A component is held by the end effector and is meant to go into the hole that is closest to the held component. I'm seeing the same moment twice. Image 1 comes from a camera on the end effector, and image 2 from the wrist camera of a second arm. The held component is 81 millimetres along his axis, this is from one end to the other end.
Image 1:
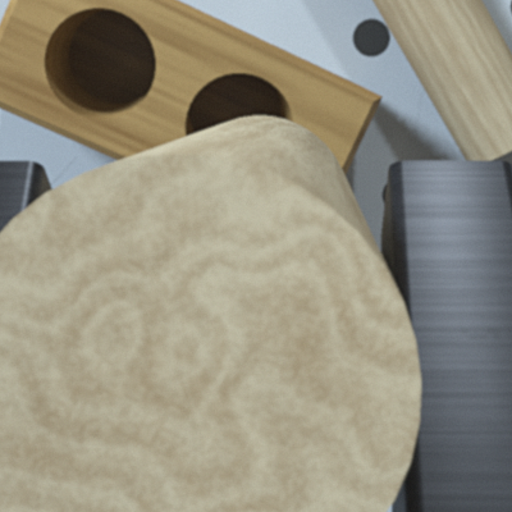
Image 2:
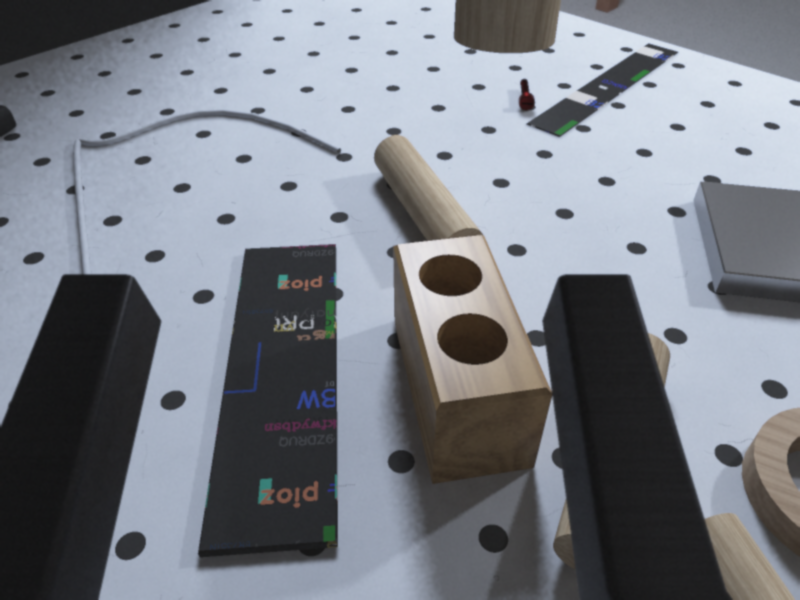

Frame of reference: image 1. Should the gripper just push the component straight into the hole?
No. Tilt the component's rear end 4.9 degrees to the right and 4.2 degrees toward the bottom of the picture, pivoting on its tip. Then slide it straight in.
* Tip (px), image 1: [260, 205]
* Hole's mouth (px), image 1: [239, 127]
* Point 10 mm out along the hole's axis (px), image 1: [240, 132]
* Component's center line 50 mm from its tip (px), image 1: [230, 275]
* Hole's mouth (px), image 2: [472, 338]
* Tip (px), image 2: [503, 38]
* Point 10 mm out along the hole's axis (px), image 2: [474, 314]
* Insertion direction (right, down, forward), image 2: [0.01, 0.72, 0.69]
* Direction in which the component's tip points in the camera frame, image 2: [0.00, 0.80, 0.60]
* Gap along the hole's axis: 90.2 mm
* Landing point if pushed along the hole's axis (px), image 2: [472, 337]
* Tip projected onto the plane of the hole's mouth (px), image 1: [239, 126]
